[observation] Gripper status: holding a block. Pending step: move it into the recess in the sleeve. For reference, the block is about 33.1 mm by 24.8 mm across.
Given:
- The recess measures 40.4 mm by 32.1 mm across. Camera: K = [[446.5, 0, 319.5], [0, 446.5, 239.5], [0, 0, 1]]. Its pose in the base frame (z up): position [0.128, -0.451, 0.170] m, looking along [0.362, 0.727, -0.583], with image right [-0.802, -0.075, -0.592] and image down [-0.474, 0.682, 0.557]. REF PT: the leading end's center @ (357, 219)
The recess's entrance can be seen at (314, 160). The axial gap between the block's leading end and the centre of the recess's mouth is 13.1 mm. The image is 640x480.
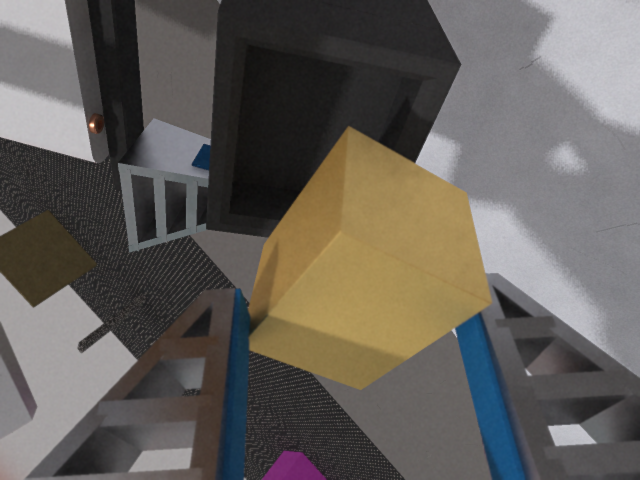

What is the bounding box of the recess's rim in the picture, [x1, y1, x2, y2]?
[228, 49, 424, 237]
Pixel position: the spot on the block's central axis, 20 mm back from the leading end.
(353, 303)
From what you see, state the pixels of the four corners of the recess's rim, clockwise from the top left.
(245, 49), (424, 85), (361, 237), (228, 218)
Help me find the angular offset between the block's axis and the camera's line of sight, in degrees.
42 deg
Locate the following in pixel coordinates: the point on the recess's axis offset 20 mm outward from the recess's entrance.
(316, 230)
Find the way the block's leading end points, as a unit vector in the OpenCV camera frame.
[0.08, -0.71, 0.70]
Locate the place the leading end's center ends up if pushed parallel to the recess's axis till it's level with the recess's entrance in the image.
(352, 177)
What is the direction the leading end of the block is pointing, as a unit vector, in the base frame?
[0.52, 0.02, -0.85]
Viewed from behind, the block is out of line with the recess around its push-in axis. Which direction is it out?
Clockwise
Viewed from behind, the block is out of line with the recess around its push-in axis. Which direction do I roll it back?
Counterclockwise
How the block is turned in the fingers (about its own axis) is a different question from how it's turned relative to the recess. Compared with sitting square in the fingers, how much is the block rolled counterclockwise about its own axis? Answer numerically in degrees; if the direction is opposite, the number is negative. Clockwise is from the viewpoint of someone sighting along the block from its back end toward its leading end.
-32
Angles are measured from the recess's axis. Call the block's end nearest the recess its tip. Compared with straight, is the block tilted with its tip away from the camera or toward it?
It's tilted with its tip away from the camera.
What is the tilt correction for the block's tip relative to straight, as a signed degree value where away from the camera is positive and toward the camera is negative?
-2°
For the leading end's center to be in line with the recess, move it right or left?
Left
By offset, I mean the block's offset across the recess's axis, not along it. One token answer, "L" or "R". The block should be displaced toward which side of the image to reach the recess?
L
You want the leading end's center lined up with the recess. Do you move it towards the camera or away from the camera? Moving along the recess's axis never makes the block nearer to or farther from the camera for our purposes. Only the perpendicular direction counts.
Towards
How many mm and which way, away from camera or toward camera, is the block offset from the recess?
5 mm away from the camera.
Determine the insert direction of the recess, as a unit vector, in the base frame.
[0.62, 0.00, -0.79]
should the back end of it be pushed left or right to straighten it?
right
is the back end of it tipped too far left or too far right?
left
